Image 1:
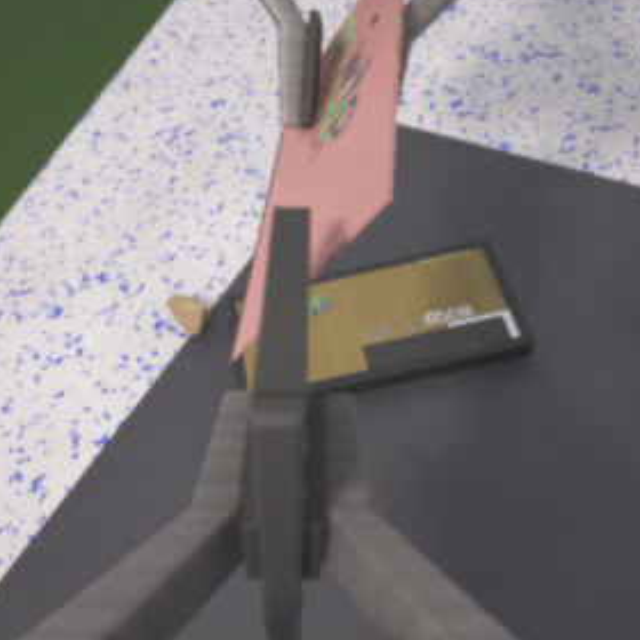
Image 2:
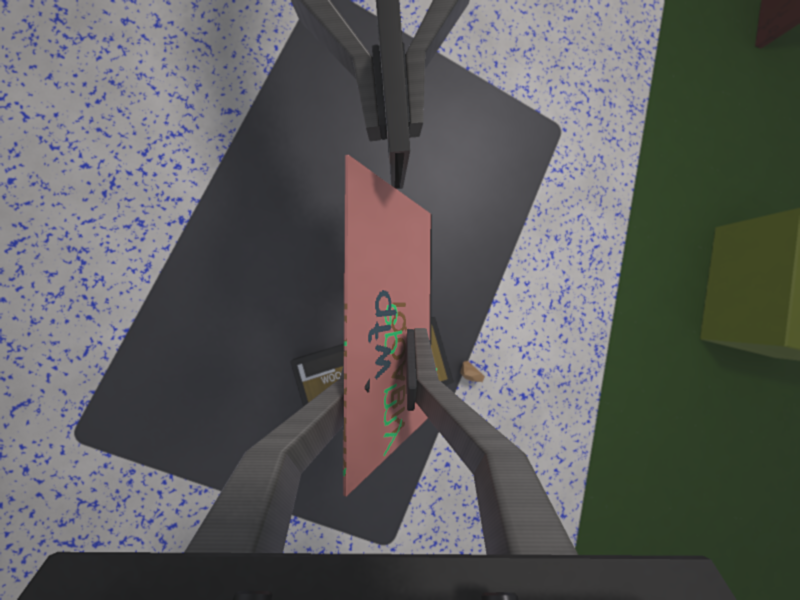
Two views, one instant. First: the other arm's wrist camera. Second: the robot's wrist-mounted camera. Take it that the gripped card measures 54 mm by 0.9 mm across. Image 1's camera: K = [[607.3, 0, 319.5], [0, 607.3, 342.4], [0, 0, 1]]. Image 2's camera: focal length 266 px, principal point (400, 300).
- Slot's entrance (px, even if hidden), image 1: (292, 358)
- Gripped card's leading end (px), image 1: (294, 296)
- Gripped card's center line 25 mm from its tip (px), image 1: (311, 196)
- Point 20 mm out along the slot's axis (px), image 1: (296, 287)
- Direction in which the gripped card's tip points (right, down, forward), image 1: [-0.11, 0.82, -0.56]
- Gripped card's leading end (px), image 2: (400, 192)
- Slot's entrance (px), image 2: (398, 175)
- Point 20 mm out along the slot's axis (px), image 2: (403, 232)
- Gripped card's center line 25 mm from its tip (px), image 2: (399, 266)
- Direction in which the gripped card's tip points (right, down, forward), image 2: [0.01, -1.00, 0.00]
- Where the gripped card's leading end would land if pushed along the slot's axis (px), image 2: (398, 170)
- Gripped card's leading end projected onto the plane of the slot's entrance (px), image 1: (293, 322)
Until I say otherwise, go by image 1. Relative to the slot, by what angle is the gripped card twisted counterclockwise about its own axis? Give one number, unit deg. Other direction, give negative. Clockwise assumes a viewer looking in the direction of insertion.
+30
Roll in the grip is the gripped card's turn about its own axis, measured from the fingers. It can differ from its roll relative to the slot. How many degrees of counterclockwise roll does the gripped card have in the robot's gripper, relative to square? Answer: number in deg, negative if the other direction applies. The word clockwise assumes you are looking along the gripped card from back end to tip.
+30
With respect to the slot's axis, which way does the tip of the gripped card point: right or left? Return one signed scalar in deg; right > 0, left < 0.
-5
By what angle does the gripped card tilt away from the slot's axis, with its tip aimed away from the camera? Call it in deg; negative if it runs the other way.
+14
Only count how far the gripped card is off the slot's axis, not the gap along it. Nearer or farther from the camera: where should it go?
farther
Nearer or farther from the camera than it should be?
nearer
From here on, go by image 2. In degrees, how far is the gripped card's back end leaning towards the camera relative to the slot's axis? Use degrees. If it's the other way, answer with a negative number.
+14
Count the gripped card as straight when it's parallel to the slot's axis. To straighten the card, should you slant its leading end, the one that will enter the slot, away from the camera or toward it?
toward
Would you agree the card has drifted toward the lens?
Yes
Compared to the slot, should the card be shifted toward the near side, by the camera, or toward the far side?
Toward the far side, 8.1 mm.
